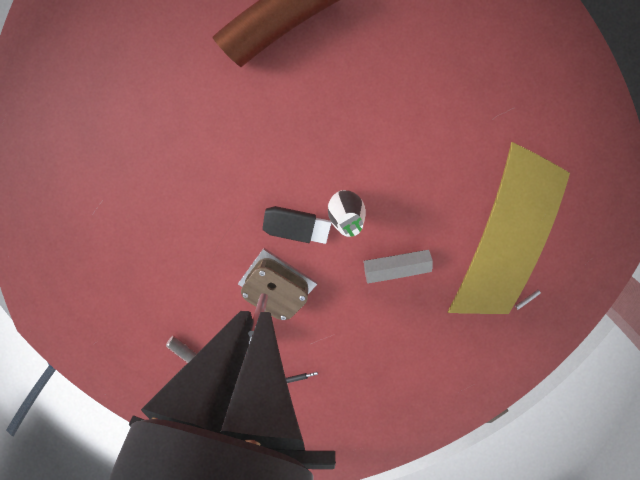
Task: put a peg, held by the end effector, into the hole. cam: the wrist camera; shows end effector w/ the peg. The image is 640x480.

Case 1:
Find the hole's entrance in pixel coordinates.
[271, 286]
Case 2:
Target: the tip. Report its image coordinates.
[264, 296]
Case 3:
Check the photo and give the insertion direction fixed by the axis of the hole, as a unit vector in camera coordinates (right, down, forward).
[0.00, -0.41, 0.91]
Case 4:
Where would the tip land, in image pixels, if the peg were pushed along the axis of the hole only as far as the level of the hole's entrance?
[269, 279]
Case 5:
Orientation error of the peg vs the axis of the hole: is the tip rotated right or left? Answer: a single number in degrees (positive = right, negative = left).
0
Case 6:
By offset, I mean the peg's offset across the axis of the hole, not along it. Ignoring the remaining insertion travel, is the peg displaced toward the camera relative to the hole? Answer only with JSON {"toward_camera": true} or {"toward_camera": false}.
{"toward_camera": true}
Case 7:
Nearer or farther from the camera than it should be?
nearer
